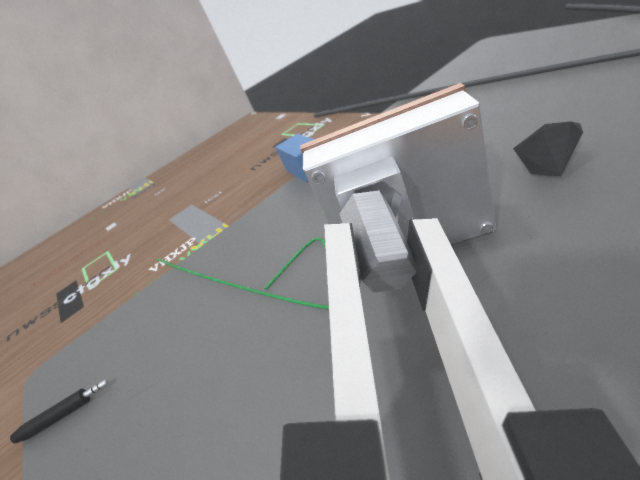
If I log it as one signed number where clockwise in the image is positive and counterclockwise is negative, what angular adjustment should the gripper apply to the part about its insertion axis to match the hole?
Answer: -19°
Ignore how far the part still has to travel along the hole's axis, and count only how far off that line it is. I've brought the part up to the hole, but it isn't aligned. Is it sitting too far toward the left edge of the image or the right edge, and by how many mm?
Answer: The left edge, 5.0 mm
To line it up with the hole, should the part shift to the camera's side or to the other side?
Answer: the other side
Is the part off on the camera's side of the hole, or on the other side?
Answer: the camera's side
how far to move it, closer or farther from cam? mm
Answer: farther, 2.1 mm
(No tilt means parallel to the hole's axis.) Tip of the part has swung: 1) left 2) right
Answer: 1
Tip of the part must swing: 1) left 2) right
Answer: 2
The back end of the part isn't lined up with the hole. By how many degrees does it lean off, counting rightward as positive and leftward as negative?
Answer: +5°
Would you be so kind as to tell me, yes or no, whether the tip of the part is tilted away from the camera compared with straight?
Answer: No
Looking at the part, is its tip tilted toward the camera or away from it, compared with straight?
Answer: toward
